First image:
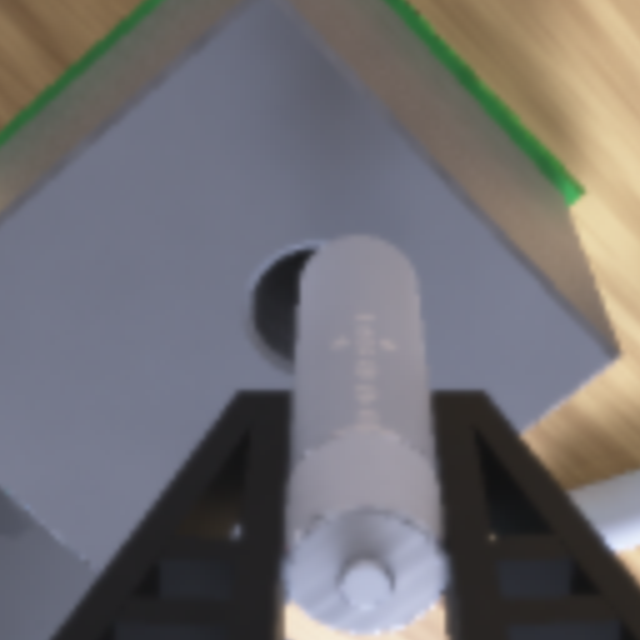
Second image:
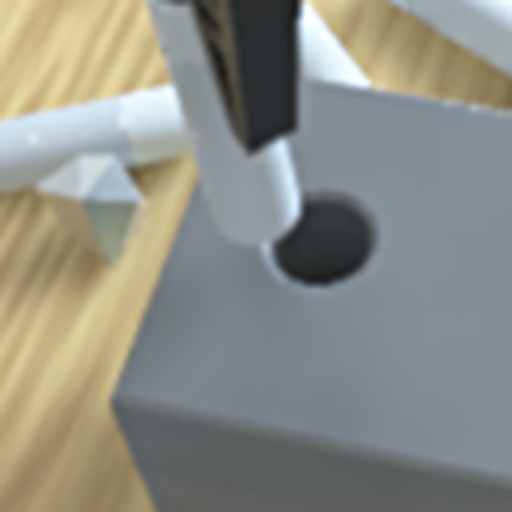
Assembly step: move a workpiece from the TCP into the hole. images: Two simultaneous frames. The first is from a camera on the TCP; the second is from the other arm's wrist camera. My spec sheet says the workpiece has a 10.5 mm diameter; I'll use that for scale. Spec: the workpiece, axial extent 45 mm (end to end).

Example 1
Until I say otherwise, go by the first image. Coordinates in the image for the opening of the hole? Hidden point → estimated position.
[318, 312]

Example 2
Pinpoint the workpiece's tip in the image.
[358, 287]

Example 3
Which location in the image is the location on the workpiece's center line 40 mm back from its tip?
[364, 540]

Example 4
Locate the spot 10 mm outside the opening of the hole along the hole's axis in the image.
[316, 361]

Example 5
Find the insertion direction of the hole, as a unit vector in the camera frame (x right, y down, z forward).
[-0.04, -0.20, 0.98]

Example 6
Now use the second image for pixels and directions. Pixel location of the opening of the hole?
[320, 239]

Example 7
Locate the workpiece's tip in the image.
[256, 210]

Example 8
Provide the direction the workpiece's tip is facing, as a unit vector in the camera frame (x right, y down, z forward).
[0.06, 0.49, 0.87]

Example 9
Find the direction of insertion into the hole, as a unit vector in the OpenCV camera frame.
[0.06, 0.49, 0.87]

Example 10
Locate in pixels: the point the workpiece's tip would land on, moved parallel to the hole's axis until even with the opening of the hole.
[264, 240]

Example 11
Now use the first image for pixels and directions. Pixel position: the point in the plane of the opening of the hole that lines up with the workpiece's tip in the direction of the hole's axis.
[358, 257]

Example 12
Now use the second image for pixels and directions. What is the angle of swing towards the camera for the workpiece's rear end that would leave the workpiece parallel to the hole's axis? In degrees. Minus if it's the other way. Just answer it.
0

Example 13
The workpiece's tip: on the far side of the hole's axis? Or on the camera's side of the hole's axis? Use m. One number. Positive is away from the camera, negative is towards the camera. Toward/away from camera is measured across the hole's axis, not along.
0.002

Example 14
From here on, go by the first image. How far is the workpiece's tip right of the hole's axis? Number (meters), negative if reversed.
0.004

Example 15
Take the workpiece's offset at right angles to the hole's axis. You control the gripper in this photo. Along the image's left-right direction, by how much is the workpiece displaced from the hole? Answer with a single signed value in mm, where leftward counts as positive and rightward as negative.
-4 mm
